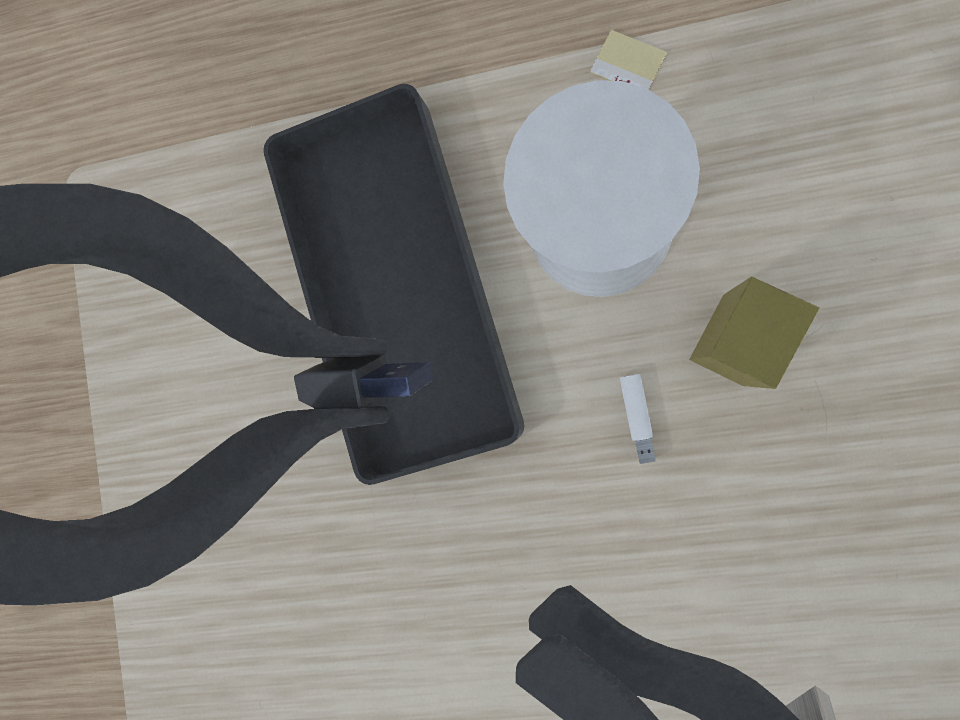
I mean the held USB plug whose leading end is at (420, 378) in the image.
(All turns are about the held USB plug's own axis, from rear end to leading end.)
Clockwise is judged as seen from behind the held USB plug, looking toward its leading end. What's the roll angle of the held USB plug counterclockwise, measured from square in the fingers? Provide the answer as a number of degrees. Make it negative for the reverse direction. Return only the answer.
-16

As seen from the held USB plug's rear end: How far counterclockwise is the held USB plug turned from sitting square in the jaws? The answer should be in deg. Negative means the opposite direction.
-16

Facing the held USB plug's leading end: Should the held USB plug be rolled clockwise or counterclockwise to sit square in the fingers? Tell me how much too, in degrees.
clockwise, 16°

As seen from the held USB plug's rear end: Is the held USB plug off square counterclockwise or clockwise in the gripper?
clockwise
